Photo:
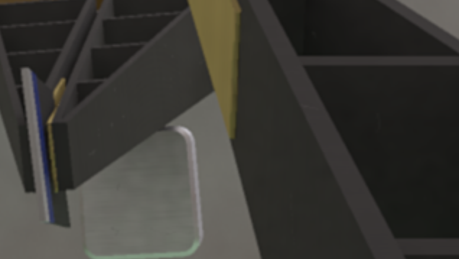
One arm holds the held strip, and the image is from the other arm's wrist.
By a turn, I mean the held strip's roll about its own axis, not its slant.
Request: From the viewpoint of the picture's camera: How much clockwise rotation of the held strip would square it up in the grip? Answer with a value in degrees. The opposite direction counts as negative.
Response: 4

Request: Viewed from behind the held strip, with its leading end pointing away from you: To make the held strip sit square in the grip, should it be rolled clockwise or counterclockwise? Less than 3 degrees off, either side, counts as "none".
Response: counterclockwise
